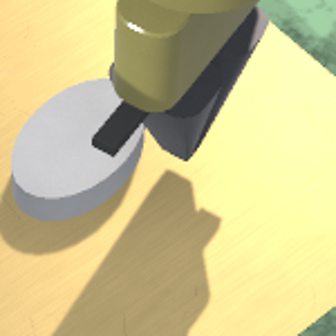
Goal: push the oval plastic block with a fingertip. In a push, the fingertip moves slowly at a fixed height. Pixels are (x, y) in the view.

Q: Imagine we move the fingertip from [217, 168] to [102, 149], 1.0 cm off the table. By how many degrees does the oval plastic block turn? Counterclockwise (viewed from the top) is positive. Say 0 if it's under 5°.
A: 0
